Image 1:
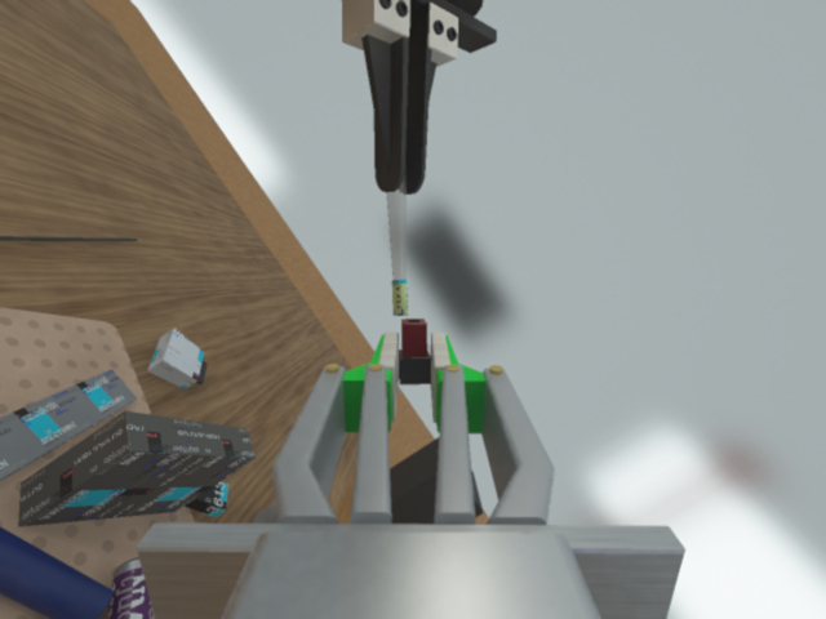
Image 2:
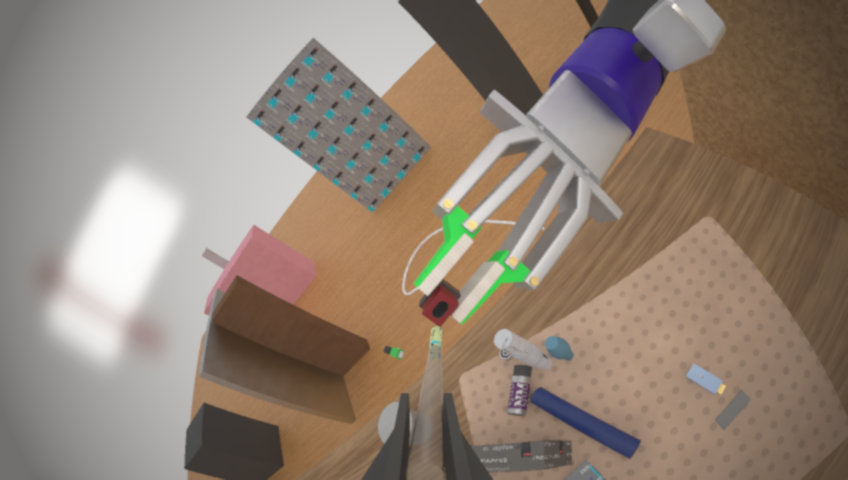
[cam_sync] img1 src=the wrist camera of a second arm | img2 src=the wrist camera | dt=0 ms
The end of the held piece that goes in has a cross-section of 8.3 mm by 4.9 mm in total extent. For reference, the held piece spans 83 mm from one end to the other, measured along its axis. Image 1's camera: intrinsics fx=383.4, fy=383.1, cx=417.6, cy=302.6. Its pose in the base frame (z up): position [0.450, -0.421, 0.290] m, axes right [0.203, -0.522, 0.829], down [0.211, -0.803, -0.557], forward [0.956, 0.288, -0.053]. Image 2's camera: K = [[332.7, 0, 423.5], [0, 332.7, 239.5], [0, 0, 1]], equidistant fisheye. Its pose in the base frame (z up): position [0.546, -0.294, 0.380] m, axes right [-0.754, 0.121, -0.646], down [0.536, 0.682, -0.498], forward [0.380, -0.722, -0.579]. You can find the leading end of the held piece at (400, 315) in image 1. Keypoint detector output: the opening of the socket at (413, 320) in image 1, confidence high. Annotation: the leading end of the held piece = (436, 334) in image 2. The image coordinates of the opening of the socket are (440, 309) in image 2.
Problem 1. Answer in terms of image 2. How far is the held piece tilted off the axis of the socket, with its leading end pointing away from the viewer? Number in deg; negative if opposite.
-5.4
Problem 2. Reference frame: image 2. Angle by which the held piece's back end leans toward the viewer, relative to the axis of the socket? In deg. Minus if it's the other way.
-5.4
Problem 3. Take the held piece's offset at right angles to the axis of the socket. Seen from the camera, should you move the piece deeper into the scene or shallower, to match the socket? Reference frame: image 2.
Shallower
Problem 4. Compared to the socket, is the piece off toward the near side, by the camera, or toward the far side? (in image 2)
Toward the far side, 11.3 mm.
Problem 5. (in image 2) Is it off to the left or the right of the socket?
left
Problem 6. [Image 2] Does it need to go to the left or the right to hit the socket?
right
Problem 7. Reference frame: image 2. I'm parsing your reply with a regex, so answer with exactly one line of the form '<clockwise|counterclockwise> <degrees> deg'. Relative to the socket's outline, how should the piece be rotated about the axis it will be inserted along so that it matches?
clockwise 36.8 deg
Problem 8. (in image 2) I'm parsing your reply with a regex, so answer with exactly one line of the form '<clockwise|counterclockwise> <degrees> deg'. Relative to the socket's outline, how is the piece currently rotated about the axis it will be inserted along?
counterclockwise 36.8 deg
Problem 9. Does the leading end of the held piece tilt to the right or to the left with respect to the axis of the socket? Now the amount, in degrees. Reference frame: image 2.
2.4° right
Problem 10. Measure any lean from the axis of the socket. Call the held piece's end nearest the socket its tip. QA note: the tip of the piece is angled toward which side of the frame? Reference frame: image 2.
Right
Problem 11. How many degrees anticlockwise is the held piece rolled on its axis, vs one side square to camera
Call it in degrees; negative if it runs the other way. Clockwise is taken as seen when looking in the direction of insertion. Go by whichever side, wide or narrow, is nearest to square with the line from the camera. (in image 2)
3.4
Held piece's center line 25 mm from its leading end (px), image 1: (398, 261)
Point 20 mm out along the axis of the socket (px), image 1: (413, 275)
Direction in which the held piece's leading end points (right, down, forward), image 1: [0.04, 1.00, 0.01]
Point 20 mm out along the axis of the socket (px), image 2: (441, 324)
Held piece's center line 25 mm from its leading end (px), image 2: (434, 362)
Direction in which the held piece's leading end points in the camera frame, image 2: [0.07, -0.17, 0.98]
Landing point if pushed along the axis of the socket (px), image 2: (436, 333)
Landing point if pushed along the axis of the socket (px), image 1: (400, 317)
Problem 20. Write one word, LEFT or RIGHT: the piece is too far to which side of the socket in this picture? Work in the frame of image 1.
LEFT
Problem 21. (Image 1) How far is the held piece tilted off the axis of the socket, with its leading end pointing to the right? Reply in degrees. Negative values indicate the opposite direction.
1.8
